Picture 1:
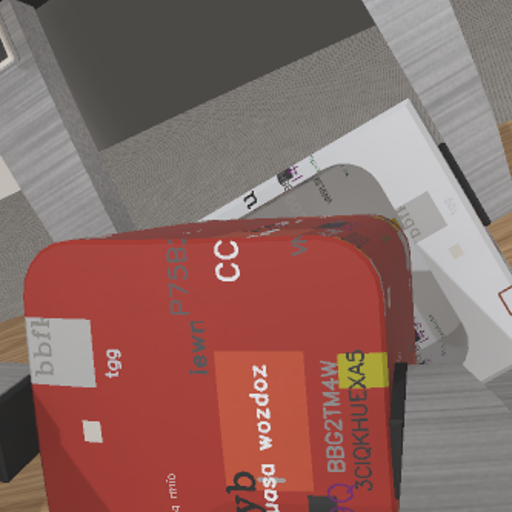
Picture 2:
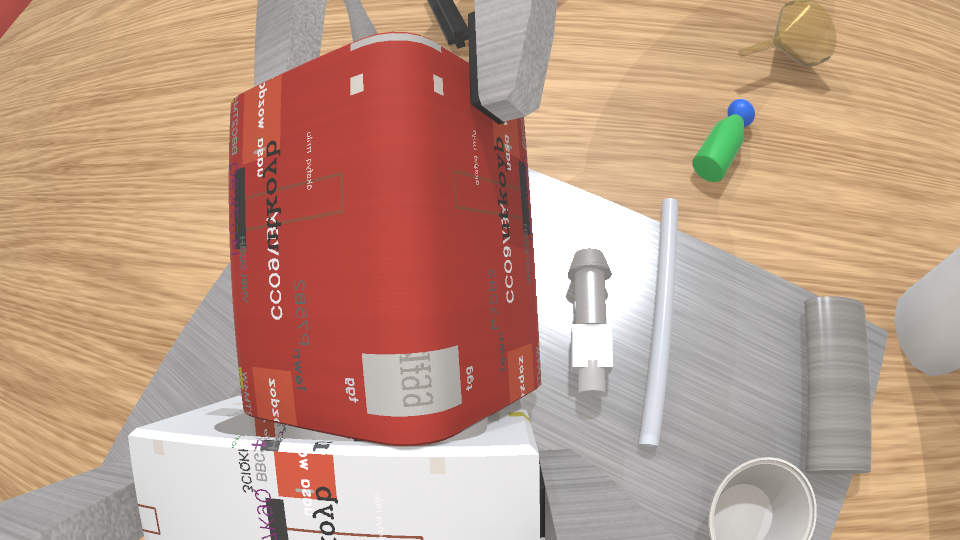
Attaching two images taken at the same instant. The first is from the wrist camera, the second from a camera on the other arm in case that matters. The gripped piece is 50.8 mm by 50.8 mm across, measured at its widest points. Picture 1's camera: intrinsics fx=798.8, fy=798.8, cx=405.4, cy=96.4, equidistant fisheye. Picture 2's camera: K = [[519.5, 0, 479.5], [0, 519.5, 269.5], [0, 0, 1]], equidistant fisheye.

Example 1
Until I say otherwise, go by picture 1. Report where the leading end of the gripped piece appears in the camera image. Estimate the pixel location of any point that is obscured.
(294, 336)
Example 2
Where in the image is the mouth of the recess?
(316, 314)
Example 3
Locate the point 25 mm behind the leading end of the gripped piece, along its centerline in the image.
(267, 362)
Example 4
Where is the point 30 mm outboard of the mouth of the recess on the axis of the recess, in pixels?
(289, 353)
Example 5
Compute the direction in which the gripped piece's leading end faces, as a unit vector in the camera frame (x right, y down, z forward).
[0.06, 0.10, 0.99]
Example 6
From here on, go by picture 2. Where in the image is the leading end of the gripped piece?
(396, 400)
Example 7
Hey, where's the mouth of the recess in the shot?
(366, 410)
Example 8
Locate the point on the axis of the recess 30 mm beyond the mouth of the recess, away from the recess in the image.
(361, 269)
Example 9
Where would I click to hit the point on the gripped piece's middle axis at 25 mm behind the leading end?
(387, 283)
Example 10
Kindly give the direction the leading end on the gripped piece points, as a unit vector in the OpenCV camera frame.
[0.06, 1.00, -0.01]
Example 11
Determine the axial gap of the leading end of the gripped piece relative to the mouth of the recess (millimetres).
2
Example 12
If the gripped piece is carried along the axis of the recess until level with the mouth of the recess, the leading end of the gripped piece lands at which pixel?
(396, 409)
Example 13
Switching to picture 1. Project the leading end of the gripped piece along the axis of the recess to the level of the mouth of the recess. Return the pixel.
(295, 334)
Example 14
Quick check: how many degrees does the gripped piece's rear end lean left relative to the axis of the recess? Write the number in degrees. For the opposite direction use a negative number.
1
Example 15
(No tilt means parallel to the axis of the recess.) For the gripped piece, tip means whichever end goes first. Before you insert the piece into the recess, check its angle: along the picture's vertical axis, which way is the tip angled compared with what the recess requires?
Down
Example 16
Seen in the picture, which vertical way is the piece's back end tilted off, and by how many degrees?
Up, 4°
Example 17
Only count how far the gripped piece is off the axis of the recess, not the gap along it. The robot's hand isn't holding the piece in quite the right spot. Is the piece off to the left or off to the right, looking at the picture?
It's off to the left.
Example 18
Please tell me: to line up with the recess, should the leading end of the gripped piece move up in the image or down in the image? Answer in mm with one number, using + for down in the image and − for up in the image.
-5
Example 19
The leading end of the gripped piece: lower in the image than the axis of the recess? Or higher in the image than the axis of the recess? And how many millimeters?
5 mm lower
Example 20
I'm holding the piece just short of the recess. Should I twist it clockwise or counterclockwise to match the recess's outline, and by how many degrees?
Counterclockwise, 27 degrees.
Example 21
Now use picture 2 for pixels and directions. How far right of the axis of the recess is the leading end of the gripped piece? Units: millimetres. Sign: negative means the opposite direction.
6
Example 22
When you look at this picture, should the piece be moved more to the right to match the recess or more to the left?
left
